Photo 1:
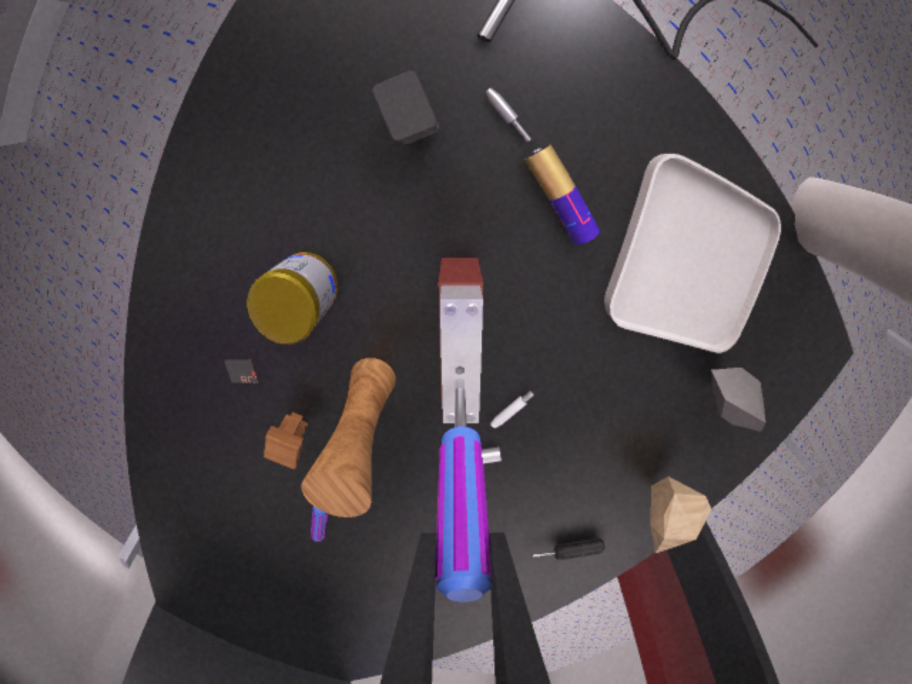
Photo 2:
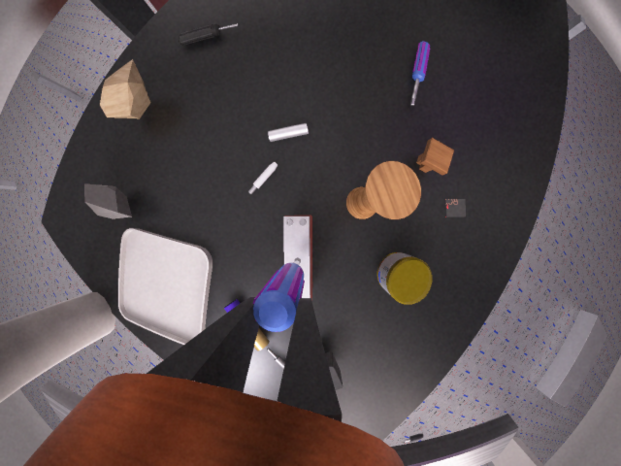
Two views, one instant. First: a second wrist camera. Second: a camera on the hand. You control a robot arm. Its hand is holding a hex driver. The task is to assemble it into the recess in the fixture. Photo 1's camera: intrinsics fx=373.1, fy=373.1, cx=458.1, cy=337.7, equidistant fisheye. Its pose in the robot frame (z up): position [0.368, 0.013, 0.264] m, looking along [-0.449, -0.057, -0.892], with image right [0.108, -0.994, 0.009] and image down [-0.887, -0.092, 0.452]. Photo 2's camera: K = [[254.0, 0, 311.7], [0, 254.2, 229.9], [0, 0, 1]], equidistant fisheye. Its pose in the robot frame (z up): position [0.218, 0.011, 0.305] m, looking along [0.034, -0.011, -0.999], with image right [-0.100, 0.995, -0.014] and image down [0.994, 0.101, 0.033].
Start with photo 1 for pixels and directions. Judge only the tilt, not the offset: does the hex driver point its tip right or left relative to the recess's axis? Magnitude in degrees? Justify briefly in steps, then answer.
Tip at (459, 381)
50 mm back along its center line: (461, 443)
If it were straight, that would be at (461, 443)
The difference has a component of 0.0 px left
At about 2.27 px/mm, that's 0.0 / 2.27 = 0.0 mm
Its tail end leans asin(0.0 / 50) = 0° that way
So: 0°
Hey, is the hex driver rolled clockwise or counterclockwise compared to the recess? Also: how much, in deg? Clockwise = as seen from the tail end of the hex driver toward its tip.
Can't tell exactly from this view: probably between 30° clockwise and 9° counterclockwise. I'd look again from closer, or from another side.
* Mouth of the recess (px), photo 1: (459, 370)
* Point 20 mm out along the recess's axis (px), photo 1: (460, 390)
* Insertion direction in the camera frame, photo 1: [-0.01, -0.45, 0.89]
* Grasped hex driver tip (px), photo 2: (296, 263)
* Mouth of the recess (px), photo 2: (297, 260)
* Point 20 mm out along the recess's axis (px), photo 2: (295, 264)
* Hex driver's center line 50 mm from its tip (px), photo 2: (291, 275)
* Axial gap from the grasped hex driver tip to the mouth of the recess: 11.9 mm
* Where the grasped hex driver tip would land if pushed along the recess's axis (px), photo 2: (297, 261)
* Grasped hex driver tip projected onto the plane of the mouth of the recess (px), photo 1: (459, 369)
